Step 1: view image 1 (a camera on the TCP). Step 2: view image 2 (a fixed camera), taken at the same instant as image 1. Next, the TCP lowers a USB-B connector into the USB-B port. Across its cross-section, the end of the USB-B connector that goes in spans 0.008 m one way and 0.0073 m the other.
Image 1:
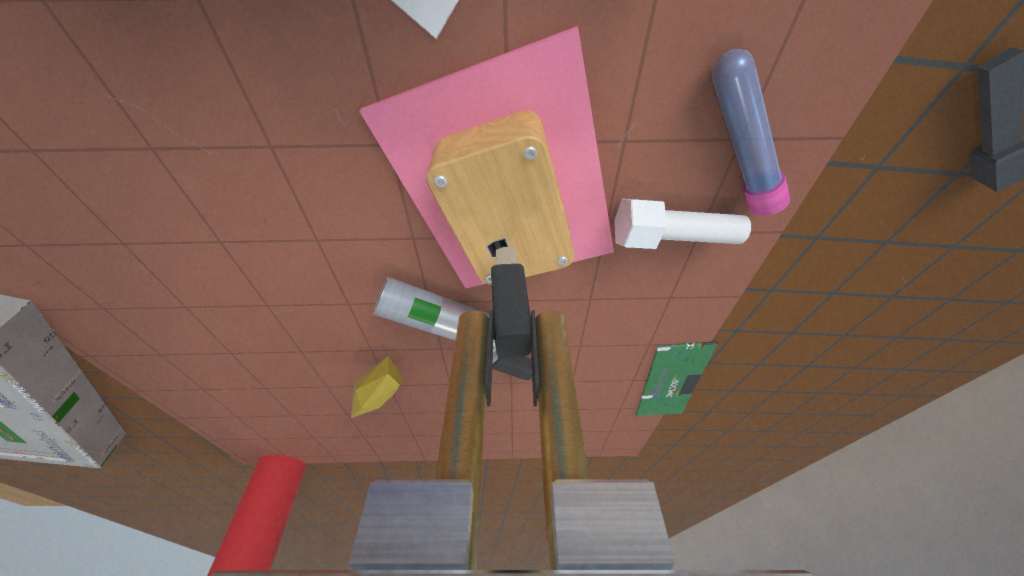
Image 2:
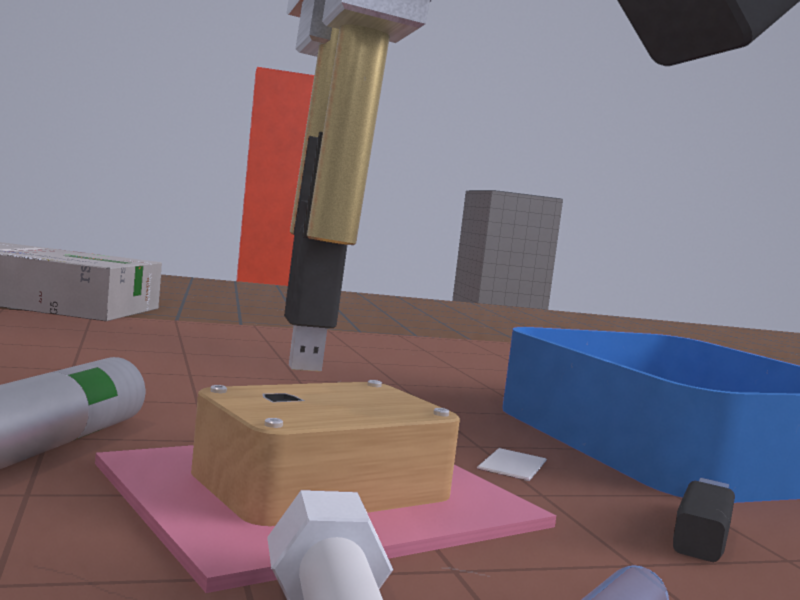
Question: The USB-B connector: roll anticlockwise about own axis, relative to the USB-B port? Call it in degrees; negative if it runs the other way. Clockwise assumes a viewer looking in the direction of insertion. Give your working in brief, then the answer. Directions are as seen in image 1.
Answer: Across its tip, its midline runs from [496, 255] to [514, 254]
Matched to the USB-B port, that would run from [496, 257] to [514, 252]
So it's rolled about 18° clockwise
Answer: -18

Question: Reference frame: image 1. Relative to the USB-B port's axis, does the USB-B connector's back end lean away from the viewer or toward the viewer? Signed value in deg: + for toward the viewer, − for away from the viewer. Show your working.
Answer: If it were straight, the USB-B connector would be seen about 41° from end-on
It's seen about 40° from end-on
Its back end leans 41 - 40 = 1° toward the viewer, so its tip points away from the viewer
Answer: 1

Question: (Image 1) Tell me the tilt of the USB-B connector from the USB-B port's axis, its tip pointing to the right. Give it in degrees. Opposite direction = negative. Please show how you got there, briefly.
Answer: Tip at [505, 254]
30 mm back along its center line: [510, 313]
If it were straight, that would be at [506, 314]
The difference has a component of 4.7 px to the right
At about 3.05 px/mm, that's 4.7 / 3.05 = 1.5 mm
Its back end leans asin(1.5 / 30) = 3° that way, so its tip points to the left
Answer: -3

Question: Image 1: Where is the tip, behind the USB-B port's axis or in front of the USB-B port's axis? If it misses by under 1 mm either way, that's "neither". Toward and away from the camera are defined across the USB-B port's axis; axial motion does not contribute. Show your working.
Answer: Image 1: tip at [505, 254], USB-B port at [498, 249]
Image 2: tip at [304, 367], USB-B port at [281, 397]
Let g be the gap along the axis, d the offset away from image 1's camera, and s the offset to the right in image 1
s ≈ 2.6 mm
In image 1 it looks 2.1 mm out along the axis: 0.64 g + 0.77 d - 0.01 s = 2.1
In image 2 it looks 8.4 mm out along the axis: 0.97 g - 0.04 d - 0.23 s = 8.4
Solving: g = 9.1 mm, d = -4.8 mm
Answer: In front
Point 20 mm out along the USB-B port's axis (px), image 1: [498, 283]
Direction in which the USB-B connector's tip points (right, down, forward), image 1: [-0.07, -0.70, 0.71]
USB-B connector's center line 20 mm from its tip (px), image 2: [313, 292]
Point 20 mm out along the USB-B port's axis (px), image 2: [288, 323]
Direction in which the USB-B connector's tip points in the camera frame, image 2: [-0.14, 0.98, 0.15]
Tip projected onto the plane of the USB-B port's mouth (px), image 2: [300, 400]
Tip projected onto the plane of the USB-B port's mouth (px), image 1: [505, 240]

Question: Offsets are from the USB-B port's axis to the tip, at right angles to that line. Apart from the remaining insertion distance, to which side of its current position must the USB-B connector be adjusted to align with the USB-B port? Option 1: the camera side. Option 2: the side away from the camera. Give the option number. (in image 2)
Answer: 2

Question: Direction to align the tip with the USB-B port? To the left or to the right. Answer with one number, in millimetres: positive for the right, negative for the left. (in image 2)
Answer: -5.2

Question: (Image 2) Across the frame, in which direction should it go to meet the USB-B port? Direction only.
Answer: left
